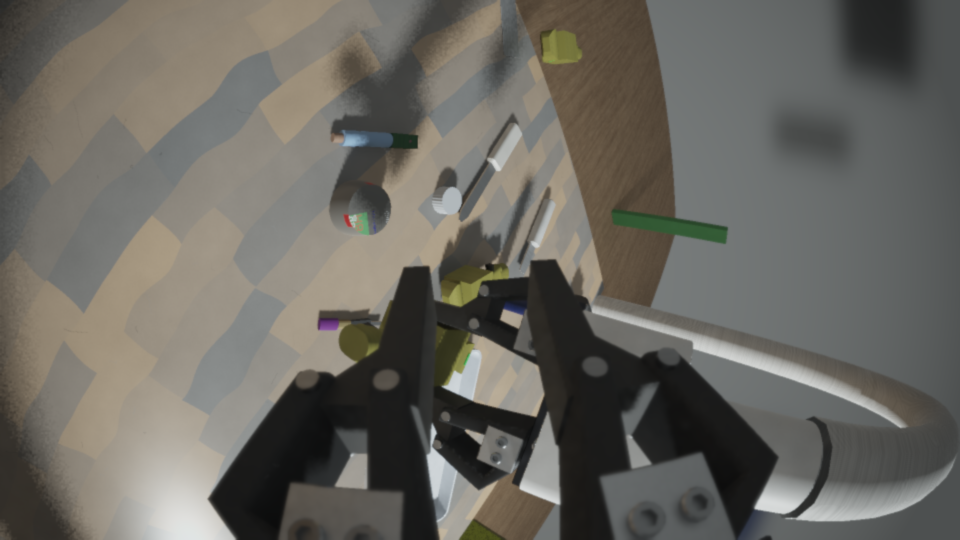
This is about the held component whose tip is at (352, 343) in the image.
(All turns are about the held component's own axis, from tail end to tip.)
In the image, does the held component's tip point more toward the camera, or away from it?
Toward
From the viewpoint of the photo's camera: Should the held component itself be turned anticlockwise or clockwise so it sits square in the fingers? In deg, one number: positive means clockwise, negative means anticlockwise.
-6
